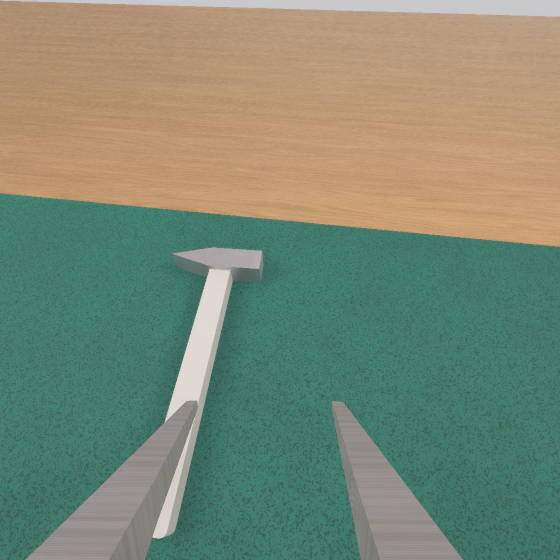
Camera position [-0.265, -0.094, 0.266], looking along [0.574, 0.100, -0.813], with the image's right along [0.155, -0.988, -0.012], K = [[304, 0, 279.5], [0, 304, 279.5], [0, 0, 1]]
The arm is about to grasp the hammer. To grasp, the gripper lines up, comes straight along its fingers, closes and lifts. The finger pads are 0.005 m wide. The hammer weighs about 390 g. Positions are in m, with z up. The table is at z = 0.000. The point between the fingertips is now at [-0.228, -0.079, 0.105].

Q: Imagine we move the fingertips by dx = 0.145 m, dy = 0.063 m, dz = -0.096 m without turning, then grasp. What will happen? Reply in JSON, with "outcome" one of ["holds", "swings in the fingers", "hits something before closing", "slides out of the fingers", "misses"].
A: {"outcome": "holds"}
